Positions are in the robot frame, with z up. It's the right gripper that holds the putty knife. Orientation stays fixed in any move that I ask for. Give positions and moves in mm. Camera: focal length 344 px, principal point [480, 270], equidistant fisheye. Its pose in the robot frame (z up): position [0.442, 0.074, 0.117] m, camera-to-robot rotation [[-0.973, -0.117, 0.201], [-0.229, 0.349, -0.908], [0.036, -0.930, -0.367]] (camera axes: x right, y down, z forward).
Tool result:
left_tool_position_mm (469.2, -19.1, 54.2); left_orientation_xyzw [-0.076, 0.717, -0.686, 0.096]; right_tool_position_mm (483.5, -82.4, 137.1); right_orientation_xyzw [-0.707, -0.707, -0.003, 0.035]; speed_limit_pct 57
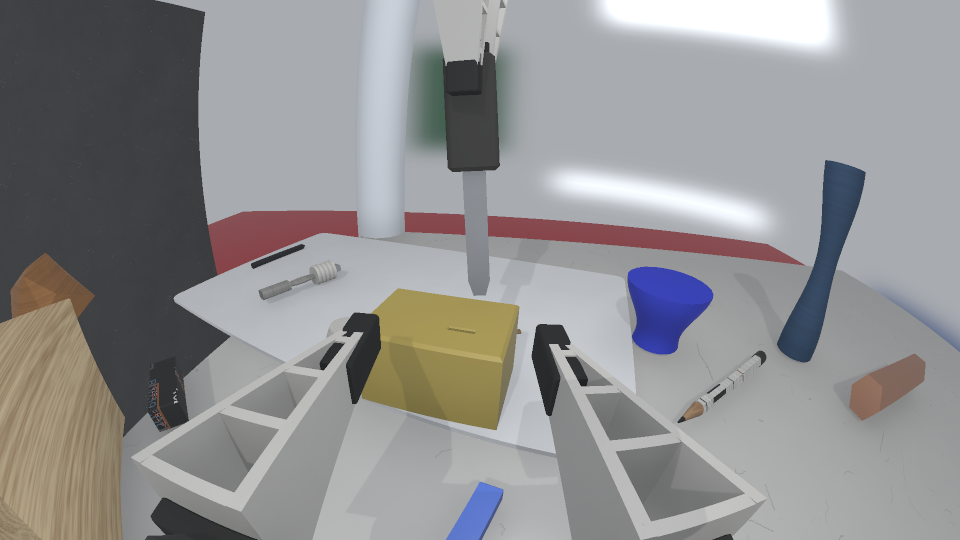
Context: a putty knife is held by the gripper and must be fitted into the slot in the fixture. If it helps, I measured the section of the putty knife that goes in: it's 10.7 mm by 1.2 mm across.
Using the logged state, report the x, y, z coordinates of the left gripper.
(469.2, -19.1, 54.2)
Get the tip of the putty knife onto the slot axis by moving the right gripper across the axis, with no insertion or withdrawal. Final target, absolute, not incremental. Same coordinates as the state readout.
(483.9, -50.5, 137.1)
